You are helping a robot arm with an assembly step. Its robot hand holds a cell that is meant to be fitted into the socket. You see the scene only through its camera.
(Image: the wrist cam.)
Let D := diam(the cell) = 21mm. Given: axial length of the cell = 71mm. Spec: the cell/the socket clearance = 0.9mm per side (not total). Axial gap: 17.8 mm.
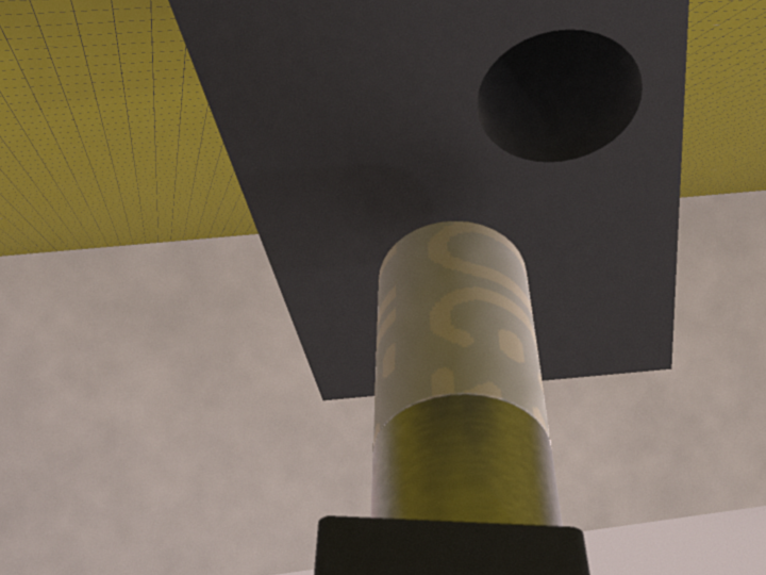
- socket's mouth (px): [558, 99]
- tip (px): [452, 280]
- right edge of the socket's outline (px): [642, 89]
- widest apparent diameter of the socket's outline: 168 px
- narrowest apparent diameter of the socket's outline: 129 px
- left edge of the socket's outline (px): [477, 109]
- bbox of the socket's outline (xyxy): [476, 29, 641, 162]
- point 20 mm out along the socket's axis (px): [572, 196]
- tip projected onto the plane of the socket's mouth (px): [449, 195]
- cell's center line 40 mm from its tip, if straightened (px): [460, 527]
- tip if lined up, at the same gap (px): [571, 185]
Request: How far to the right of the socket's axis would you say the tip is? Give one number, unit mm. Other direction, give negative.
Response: -17
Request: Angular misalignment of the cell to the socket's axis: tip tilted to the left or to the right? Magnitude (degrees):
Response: left, 1.4°
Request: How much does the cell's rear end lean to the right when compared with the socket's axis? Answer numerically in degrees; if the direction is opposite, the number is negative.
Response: 1.4
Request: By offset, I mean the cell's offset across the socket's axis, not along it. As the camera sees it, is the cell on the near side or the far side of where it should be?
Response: the far side
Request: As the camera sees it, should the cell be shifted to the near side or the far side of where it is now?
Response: the near side
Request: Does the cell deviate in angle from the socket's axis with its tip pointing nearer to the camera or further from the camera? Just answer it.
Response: further
